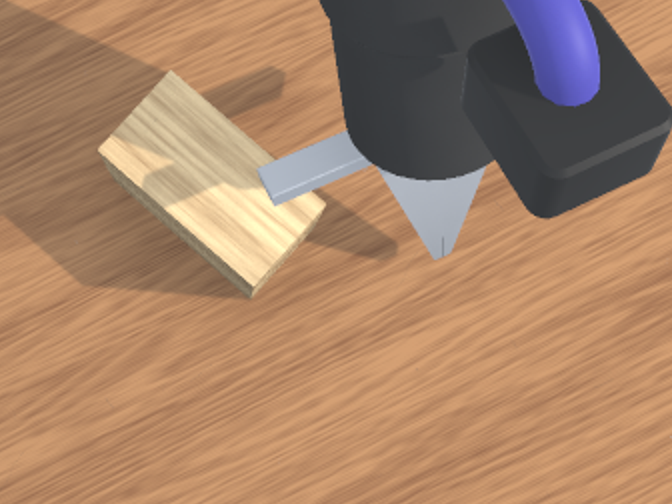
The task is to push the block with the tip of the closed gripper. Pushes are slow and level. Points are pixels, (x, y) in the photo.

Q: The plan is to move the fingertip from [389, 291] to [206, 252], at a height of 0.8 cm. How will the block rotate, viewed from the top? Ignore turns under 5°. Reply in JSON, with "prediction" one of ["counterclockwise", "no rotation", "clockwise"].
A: {"prediction": "clockwise"}
